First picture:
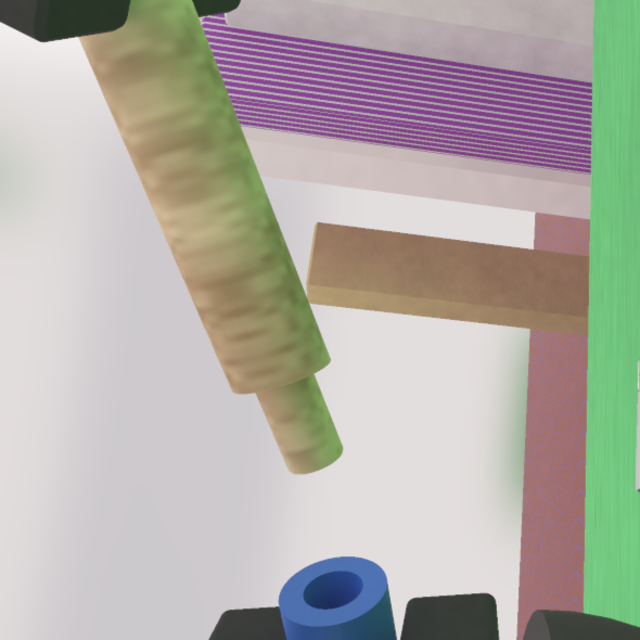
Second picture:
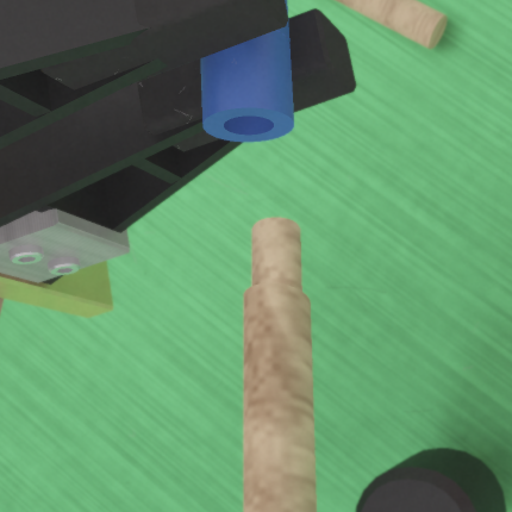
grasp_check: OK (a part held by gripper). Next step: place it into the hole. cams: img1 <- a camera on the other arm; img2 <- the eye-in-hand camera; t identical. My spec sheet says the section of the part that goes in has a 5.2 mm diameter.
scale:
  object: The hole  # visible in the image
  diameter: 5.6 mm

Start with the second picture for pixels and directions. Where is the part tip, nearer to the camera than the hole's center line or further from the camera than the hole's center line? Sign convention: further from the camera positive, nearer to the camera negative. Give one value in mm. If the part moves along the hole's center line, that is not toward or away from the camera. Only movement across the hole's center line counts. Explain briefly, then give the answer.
The second picture: tip at (276, 228), hole at (248, 125)
The first picture: tip at (316, 460), hole at (333, 589)
Let g be the gap along the axis, d the offset away from the second picture's camera, and s the offset to the right in the second picture
s ≈ 2.4 mm
In the second picture it looks 11.1 mm out along the axis: 0.93 g + 0.38 d = 11.1
In the first picture it looks 0.8 mm across the axis (right is positive): 0.74 d + 0.67 s = 0.8
Solving: g = 12.4 mm, d = -1.1 mm
Answer: -1.1
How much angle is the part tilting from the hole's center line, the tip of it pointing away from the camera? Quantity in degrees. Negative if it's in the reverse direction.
12
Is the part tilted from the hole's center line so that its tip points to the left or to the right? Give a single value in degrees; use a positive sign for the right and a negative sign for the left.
2
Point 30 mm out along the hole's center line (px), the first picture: (273, 287)
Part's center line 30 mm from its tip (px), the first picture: (182, 133)
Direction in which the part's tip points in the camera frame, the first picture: [0.28, 0.90, 0.35]
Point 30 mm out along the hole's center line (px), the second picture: (260, 391)
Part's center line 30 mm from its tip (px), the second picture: (280, 501)
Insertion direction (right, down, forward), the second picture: [-0.08, -0.98, 0.20]
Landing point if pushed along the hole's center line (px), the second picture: (270, 121)
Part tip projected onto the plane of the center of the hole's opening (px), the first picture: (338, 571)
